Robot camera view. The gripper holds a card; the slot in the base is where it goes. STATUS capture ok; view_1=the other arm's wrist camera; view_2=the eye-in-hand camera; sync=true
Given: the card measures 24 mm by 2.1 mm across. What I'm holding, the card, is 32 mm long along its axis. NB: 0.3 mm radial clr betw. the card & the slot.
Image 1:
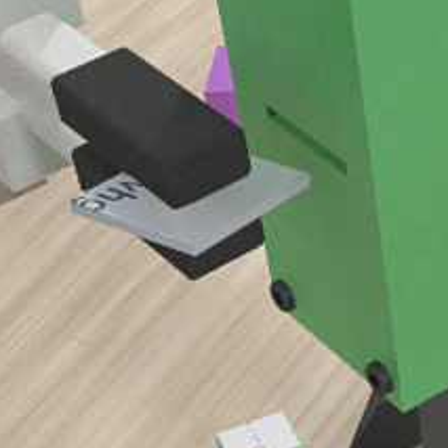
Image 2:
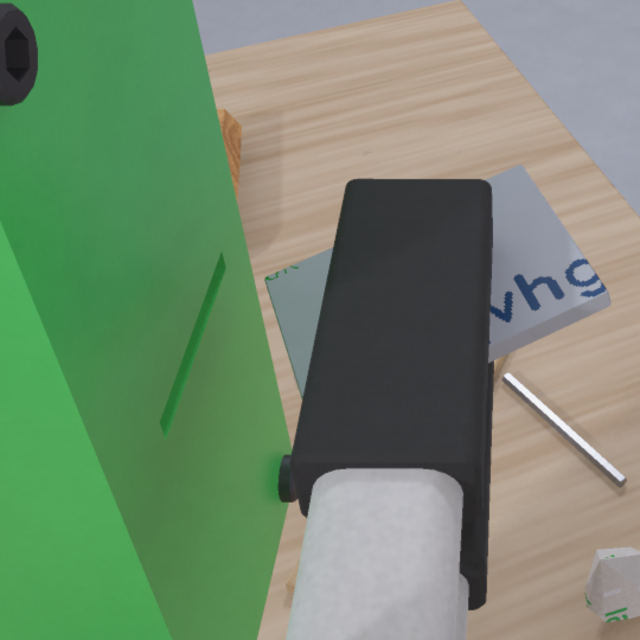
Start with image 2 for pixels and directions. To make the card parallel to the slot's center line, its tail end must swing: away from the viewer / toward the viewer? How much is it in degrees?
toward, 7 degrees

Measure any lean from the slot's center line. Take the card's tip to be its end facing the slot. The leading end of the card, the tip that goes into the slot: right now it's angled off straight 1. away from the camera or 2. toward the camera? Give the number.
2

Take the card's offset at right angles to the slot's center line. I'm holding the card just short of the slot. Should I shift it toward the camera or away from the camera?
I should shift it away from the camera.

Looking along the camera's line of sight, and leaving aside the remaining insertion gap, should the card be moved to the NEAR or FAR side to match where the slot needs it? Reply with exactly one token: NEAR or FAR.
FAR

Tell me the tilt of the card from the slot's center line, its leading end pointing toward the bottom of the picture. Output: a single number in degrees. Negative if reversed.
26

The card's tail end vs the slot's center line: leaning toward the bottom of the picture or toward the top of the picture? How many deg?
up, 26 degrees

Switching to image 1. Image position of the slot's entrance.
(305, 139)

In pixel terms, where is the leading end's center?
(250, 160)

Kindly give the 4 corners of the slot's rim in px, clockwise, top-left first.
(265, 104), (346, 163), (348, 177), (268, 117)

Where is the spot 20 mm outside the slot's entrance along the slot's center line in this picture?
(205, 186)

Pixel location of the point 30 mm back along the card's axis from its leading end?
(138, 223)

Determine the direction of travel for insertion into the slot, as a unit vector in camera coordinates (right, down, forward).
[0.79, -0.47, 0.39]

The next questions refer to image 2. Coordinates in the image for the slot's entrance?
(195, 338)

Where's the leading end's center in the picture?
(289, 354)

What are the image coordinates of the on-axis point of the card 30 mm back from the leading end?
(547, 237)

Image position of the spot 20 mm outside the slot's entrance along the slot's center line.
(384, 343)

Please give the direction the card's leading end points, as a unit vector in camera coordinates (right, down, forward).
[-0.90, 0.41, -0.14]

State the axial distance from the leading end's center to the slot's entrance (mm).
10.2 mm

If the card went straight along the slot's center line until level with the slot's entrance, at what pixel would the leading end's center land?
(192, 352)

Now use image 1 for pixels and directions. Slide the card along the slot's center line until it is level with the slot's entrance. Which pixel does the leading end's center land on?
(300, 137)
